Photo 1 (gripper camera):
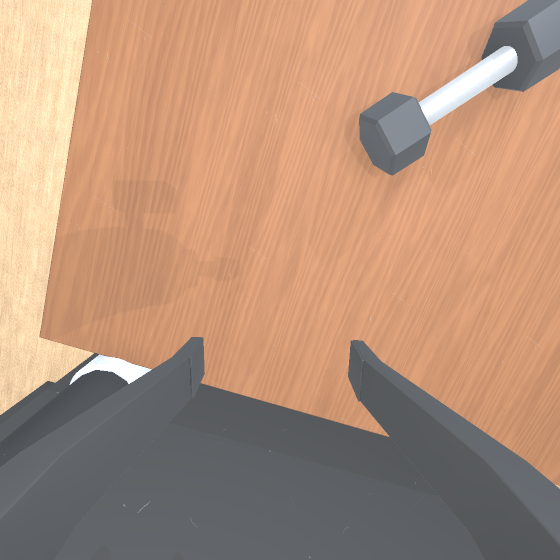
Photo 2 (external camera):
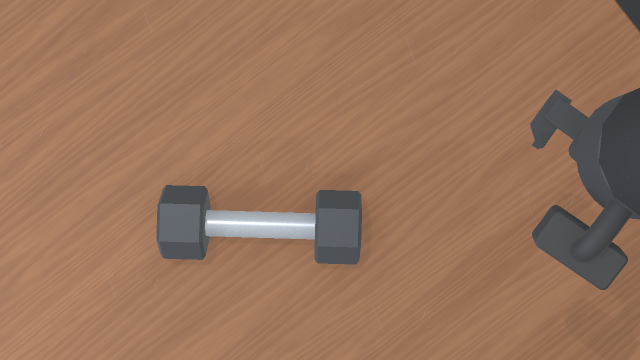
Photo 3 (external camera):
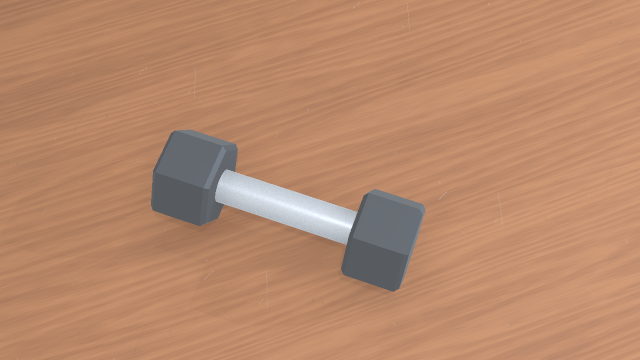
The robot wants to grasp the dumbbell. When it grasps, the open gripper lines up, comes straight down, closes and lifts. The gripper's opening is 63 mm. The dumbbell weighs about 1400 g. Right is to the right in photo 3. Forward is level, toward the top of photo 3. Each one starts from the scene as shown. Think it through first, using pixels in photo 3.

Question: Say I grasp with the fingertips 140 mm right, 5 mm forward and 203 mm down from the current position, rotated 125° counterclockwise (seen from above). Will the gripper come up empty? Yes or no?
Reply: Open fingertips: (129, 202) and (163, 127)
Their height above the table: 26 mm
Way in: clear.
Between the pads: nothing. They close 8 mm to the side of it.
Answer: Yes

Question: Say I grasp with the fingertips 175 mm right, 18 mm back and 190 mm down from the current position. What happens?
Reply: Open fingertips: (166, 153) and (215, 219)
Their height above the table: 39 mm
Way in: a finger hits the dumbbell at (171, 135).
Answer: A finger hits the dumbbell on the way in.

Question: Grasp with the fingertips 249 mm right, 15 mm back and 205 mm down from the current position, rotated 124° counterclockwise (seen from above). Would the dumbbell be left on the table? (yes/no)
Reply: Open fingertips: (281, 228) and (311, 152)
Their height above the table: 24 mm
Way in: clear.
The fingers overlap it by 17 mm from their tips.
Width at the pads: 23 mm
Once gripped, the pads press on it head-on.
Weight: about 1400 g
Center of mass: (287, 207), 1 mm horizontally from the middle of where it's gripped
The pads can hold that.
Answer: no
